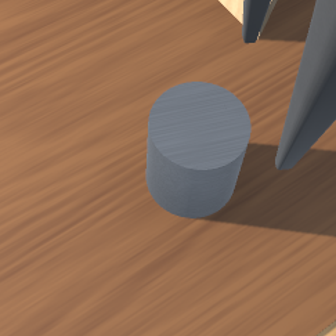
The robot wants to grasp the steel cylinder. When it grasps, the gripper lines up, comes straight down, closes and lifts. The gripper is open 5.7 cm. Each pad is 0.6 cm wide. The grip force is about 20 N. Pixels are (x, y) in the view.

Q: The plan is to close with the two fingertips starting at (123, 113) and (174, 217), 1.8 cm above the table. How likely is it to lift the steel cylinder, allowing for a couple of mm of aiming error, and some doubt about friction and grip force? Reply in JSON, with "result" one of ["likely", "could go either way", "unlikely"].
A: {"result": "unlikely"}
